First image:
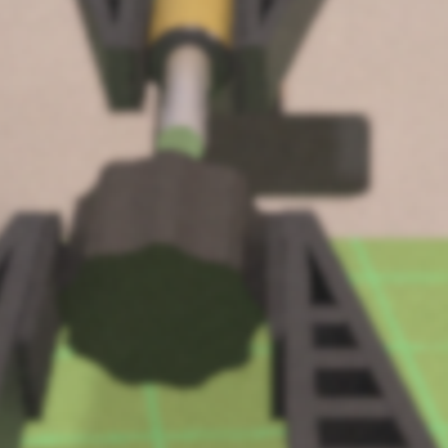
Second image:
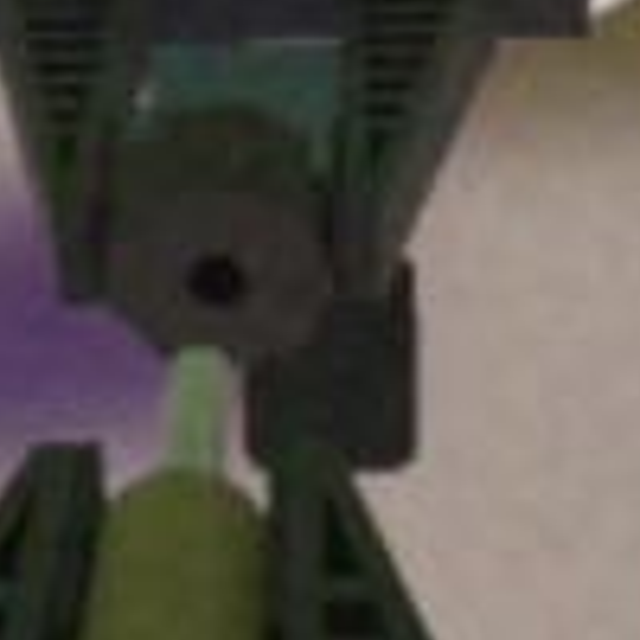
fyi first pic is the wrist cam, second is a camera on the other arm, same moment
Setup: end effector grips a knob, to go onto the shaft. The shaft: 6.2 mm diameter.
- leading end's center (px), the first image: (171, 224)
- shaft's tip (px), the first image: (180, 145)
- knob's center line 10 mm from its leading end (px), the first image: (164, 281)
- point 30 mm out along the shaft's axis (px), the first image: (166, 266)
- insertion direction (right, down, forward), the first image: [0.00, -0.53, 0.85]
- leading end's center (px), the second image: (217, 281)
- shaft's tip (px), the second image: (201, 377)
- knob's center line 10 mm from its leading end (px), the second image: (218, 225)
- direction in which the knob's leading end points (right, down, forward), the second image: [0.03, 0.66, -0.75]
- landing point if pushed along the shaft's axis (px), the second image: (206, 402)
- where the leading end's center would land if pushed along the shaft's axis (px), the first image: (181, 128)

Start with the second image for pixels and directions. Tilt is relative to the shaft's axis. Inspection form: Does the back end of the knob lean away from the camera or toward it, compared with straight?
The back end leans 9.4° toward the camera.

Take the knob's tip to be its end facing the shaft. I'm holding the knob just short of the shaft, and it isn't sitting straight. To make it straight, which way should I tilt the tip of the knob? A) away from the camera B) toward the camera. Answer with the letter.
B

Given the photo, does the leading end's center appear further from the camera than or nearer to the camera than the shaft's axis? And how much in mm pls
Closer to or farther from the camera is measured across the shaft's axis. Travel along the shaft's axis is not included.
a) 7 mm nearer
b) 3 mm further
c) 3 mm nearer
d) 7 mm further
b

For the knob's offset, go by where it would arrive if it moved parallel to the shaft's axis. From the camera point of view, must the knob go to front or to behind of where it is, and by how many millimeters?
To front, 3 mm
